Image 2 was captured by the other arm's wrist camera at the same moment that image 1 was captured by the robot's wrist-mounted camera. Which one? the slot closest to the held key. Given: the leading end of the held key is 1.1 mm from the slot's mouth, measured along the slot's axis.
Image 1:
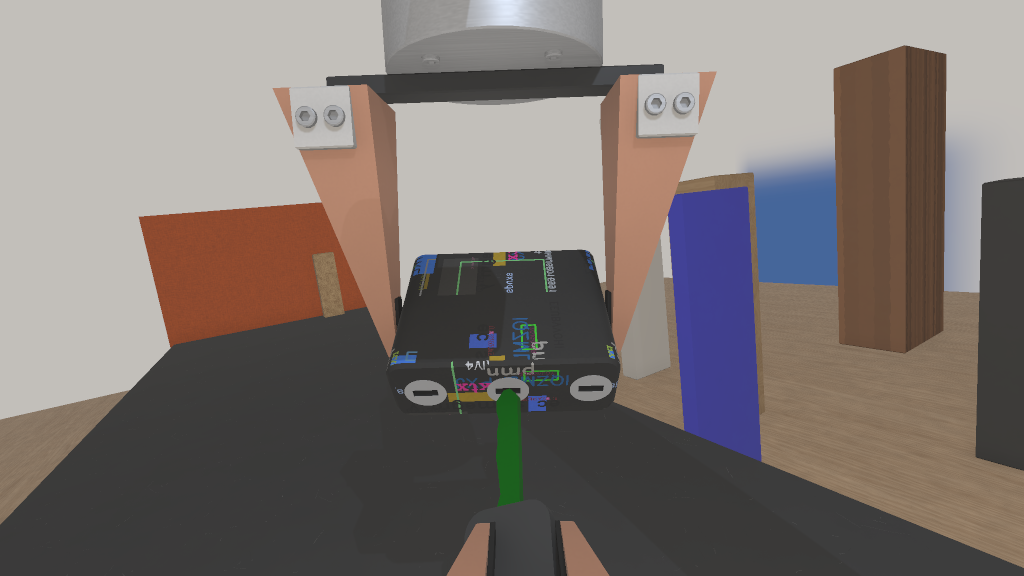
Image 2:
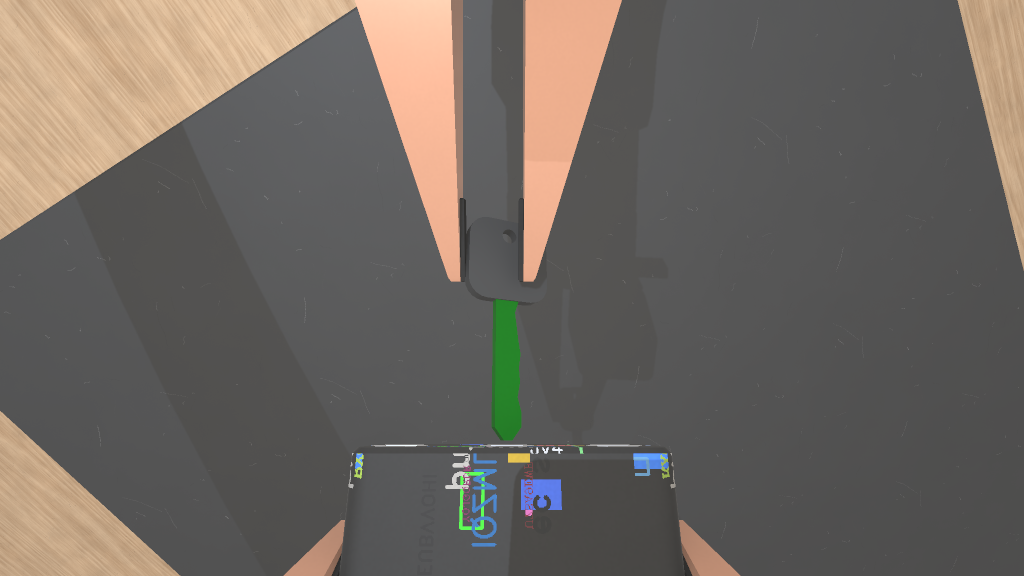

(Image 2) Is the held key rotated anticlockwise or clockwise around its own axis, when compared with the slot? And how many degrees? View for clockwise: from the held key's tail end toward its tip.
anticlockwise, 25°

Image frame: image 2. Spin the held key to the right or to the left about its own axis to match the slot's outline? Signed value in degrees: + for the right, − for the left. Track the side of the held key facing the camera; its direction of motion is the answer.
-25

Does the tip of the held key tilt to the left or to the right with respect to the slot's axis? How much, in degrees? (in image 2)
0°

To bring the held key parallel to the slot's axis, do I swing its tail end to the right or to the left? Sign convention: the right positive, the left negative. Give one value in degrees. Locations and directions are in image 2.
0

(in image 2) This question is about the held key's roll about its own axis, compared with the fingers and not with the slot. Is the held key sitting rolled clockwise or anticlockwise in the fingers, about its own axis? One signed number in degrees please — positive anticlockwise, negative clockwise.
25

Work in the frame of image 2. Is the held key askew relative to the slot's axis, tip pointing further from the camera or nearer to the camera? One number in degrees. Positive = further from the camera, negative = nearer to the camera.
0

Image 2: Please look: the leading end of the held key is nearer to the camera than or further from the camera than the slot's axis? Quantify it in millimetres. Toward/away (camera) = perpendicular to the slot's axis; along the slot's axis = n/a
nearer, 1.3 mm
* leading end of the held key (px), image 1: [508, 391]
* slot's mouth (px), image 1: [508, 390]
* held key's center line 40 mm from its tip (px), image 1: [509, 534]
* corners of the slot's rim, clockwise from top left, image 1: [495, 388], [520, 387], [520, 393], [495, 393]
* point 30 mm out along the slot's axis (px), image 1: [508, 489]
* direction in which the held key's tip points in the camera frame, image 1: [-0.01, -0.65, 0.76]
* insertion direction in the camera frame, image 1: [-0.01, -0.65, 0.76]
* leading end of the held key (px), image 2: [506, 440]
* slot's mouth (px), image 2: [506, 445]
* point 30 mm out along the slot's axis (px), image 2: [507, 321]
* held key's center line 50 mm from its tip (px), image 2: [507, 243]
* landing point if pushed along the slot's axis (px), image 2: [506, 445]
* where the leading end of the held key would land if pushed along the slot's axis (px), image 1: [508, 388]
